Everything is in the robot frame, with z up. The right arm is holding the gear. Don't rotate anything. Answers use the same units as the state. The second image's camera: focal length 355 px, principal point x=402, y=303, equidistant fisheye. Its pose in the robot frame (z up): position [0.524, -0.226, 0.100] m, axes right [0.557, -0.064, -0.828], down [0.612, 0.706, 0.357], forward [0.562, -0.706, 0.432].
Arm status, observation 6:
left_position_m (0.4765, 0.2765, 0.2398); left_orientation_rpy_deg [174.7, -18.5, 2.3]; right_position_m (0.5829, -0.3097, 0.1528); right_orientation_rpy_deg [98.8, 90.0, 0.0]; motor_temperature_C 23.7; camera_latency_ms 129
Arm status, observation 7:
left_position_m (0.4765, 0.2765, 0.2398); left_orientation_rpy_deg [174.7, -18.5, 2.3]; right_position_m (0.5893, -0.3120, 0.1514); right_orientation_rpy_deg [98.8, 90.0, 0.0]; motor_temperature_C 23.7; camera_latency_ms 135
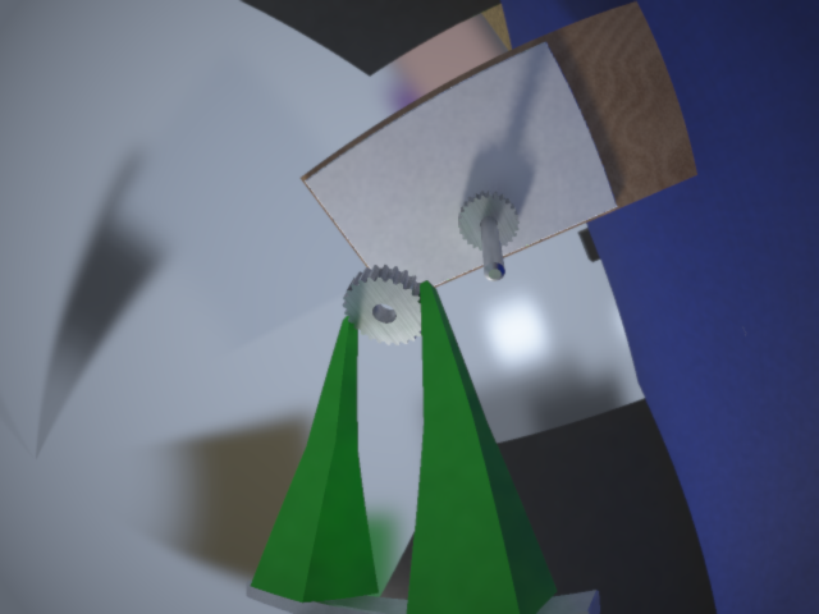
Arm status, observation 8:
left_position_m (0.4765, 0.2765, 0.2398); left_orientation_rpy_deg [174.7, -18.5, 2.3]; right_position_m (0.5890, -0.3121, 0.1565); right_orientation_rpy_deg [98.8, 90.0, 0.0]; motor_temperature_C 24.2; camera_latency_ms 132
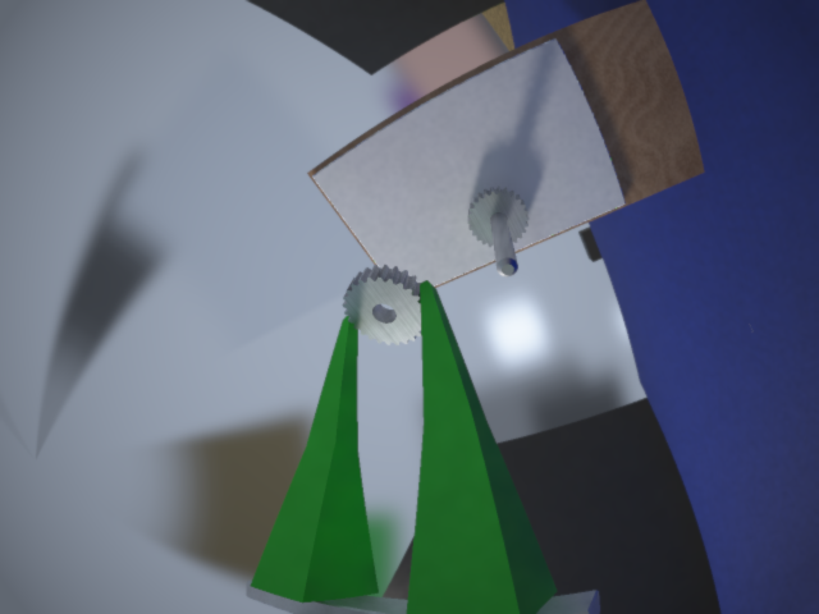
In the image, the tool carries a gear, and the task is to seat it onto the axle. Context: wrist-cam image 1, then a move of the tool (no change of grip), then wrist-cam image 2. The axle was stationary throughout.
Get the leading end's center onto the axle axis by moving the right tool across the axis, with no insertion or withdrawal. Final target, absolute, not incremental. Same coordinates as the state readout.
(0.6036, -0.3095, 0.1176)
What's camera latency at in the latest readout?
132 ms
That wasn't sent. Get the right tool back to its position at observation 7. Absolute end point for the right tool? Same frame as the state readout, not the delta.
(0.5893, -0.3120, 0.1514)
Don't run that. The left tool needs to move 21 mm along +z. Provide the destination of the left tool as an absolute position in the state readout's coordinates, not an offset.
(0.4765, 0.2765, 0.2608)
